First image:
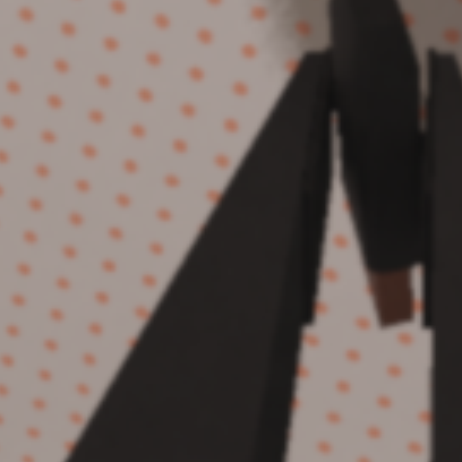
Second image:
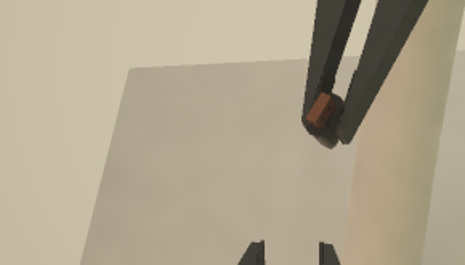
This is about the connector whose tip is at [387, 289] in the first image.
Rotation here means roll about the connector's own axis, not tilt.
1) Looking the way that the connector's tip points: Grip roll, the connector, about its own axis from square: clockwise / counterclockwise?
Counterclockwise

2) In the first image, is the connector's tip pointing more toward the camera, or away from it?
Away
